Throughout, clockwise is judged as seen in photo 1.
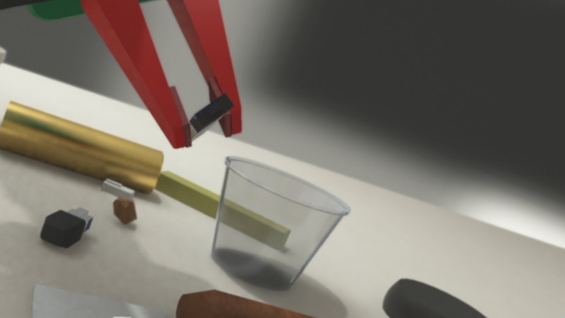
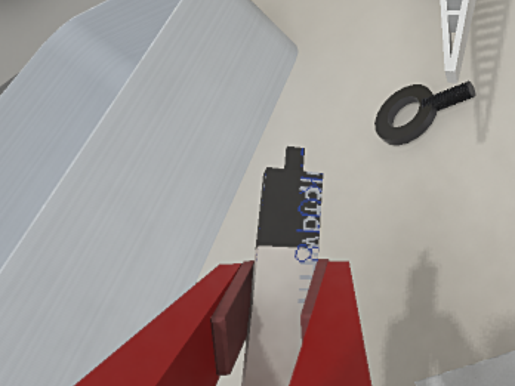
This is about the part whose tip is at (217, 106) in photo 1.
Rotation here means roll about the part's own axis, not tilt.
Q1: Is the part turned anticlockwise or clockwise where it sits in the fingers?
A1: anticlockwise

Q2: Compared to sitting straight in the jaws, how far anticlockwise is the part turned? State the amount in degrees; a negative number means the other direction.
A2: 21
